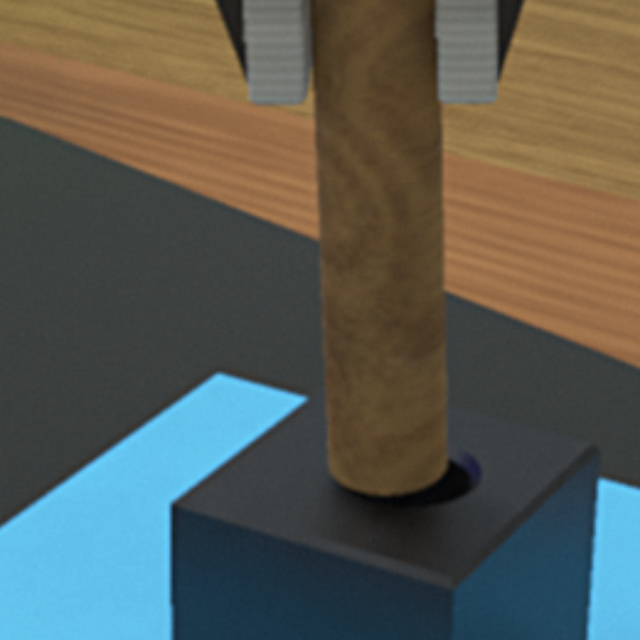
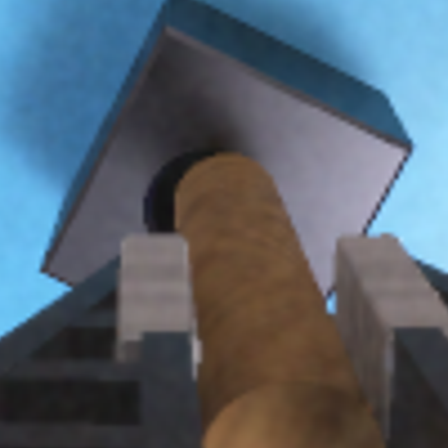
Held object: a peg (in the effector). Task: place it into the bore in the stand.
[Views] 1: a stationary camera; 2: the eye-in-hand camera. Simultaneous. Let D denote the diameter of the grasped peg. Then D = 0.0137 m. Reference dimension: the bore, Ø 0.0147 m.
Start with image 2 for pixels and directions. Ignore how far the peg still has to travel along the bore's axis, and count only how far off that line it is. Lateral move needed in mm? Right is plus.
-2.5 mm
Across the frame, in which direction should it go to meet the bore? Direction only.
left
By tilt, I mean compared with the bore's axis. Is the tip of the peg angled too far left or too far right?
Too far left
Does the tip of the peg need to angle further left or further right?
Further right
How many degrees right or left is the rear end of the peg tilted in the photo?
3° right.
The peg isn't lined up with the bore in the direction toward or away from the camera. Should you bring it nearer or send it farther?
Farther
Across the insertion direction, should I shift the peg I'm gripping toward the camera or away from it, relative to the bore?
I should shift it away from the camera.
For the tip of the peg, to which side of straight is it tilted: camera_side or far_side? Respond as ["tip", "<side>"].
["tip", "far_side"]
